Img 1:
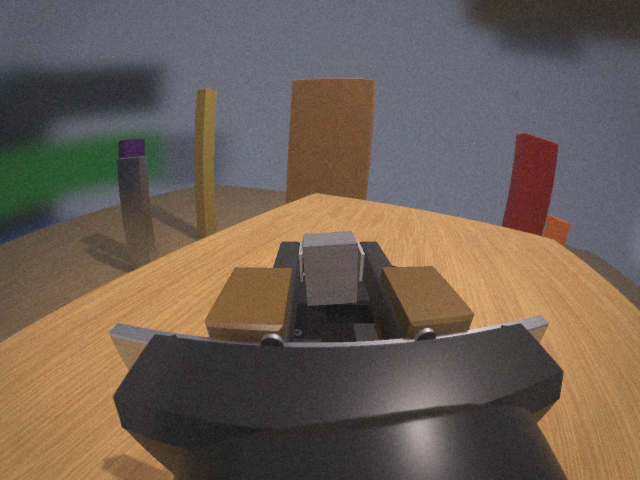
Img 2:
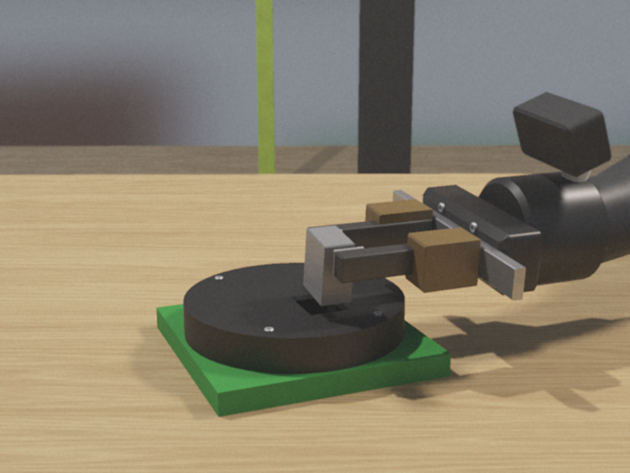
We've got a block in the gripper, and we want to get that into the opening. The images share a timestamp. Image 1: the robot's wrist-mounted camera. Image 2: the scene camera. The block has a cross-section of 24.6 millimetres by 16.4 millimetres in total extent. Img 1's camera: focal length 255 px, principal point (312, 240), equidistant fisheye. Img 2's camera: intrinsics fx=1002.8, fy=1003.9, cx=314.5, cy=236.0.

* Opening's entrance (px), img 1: (350, 310)
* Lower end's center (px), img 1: (331, 296)
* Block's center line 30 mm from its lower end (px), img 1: (329, 243)
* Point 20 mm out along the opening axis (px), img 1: (355, 278)
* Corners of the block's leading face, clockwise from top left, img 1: (309, 290), (351, 287), (355, 302), (308, 306)
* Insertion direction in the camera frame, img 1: [-0.06, 0.94, 0.35]
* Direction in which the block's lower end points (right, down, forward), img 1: [0.07, 0.93, 0.35]
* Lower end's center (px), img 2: (326, 294)
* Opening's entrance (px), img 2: (319, 303)
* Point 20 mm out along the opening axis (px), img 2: (319, 266)
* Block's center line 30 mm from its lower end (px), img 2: (330, 240)
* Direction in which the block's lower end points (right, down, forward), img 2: [-0.05, 0.92, 0.39]
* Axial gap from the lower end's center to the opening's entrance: 8.6 mm
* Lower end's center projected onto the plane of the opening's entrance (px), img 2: (326, 310)
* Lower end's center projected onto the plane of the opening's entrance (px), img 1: (329, 309)
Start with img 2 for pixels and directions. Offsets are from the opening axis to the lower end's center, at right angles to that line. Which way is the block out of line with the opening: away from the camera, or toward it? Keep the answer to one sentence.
It is out of line toward the camera.
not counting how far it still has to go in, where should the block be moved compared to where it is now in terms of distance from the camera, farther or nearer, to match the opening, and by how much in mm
farther, 10.4 mm
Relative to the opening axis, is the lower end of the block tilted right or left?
Left
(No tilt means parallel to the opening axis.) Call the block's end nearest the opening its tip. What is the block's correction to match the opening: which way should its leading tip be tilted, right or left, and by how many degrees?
Right, 3 degrees
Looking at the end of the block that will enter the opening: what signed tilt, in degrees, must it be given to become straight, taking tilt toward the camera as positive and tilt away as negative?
7°
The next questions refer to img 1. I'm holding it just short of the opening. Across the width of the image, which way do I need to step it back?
To the right.
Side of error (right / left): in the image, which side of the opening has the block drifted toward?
Left
